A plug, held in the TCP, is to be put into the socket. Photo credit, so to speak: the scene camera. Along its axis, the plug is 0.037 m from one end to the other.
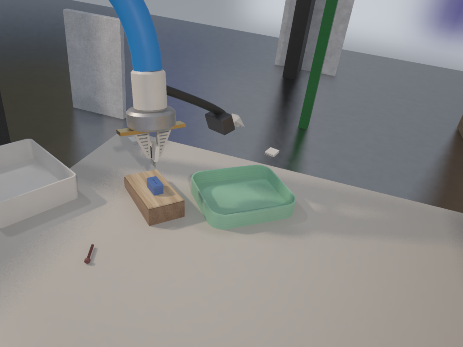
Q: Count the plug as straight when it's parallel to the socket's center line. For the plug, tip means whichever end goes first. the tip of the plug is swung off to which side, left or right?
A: left

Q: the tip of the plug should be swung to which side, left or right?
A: right

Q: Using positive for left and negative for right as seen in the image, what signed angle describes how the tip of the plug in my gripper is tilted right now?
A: 6°
